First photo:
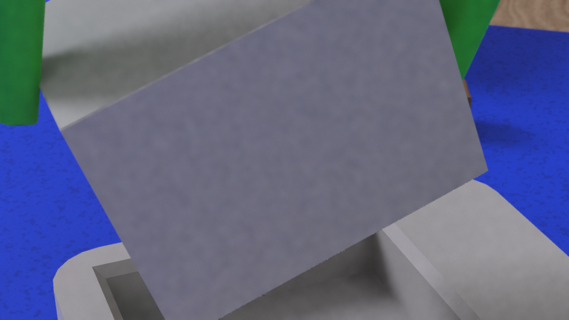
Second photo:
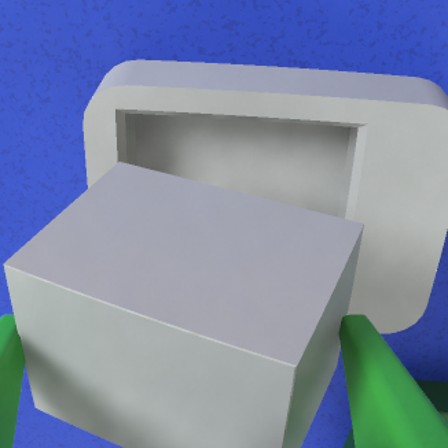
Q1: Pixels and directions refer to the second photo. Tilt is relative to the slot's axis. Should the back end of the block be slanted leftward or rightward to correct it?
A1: It should be slanted rightward.
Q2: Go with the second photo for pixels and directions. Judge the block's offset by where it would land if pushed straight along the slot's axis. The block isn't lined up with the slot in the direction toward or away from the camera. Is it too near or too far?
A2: Too far
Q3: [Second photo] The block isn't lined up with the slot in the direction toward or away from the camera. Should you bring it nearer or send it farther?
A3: Nearer
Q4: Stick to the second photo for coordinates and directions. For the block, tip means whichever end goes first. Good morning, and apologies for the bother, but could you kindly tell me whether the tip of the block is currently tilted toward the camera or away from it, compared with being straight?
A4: Toward
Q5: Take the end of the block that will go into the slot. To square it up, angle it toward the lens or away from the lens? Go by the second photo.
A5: Away from the lens
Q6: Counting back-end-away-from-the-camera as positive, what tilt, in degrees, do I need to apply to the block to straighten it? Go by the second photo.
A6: -2 degrees
